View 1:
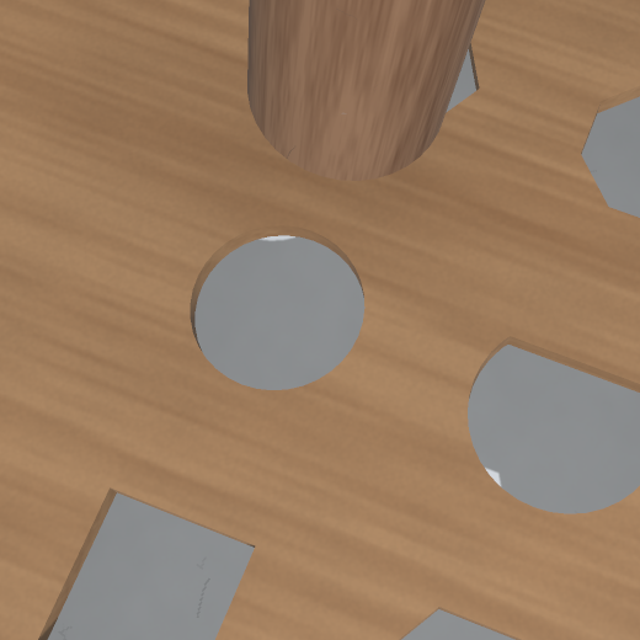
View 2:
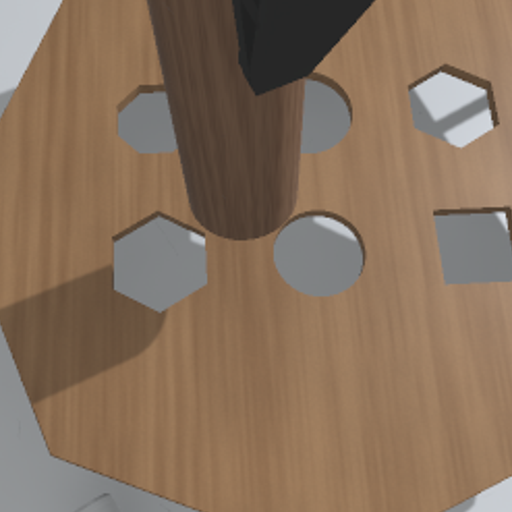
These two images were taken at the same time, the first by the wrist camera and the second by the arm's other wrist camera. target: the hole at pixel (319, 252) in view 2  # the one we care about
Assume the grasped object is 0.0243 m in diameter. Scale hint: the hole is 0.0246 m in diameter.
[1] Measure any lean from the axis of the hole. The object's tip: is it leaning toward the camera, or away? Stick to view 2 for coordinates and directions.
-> toward
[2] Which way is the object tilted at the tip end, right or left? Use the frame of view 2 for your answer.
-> Right
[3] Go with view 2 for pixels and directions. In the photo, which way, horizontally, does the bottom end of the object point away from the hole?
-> Right
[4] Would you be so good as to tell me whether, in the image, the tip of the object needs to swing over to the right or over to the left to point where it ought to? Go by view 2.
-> It needs to swing 5° over to the left.
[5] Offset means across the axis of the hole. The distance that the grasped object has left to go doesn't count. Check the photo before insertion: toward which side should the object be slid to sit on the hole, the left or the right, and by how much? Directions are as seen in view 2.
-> The right, 21.0 mm
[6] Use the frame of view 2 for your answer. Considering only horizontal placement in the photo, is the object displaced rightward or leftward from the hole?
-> It's displaced leftward.
